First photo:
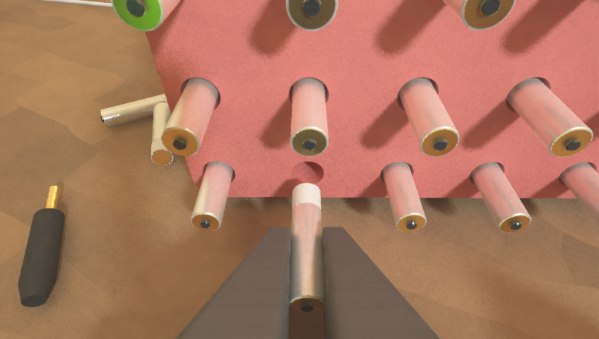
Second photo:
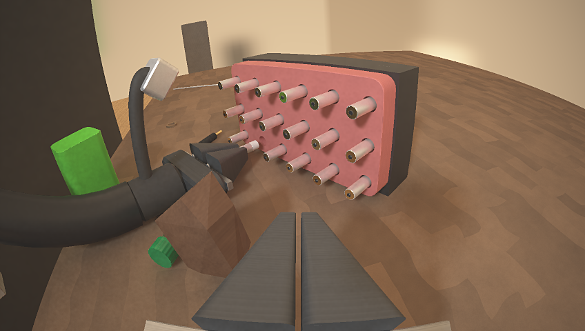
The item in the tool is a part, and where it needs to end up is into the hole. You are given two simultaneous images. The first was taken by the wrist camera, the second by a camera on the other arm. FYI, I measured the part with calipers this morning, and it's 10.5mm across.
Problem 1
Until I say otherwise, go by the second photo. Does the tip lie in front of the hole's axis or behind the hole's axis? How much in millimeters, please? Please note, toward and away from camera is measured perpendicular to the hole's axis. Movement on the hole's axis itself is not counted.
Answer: Behind, 0.7 mm
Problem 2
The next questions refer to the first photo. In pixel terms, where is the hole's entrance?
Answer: (307, 173)
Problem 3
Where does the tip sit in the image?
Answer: (306, 191)
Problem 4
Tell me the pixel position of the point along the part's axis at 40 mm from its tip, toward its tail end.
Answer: (307, 291)
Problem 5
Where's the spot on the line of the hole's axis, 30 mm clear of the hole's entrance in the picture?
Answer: (308, 236)
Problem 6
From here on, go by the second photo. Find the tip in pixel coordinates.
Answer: (256, 144)
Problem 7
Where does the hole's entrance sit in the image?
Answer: (262, 141)
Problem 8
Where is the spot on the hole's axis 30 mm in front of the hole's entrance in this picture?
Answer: (242, 150)
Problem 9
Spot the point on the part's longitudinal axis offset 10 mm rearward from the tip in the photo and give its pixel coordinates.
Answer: (249, 147)
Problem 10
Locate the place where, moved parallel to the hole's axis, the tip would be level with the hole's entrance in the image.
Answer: (262, 141)
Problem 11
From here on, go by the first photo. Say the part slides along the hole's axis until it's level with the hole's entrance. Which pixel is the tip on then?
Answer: (306, 174)
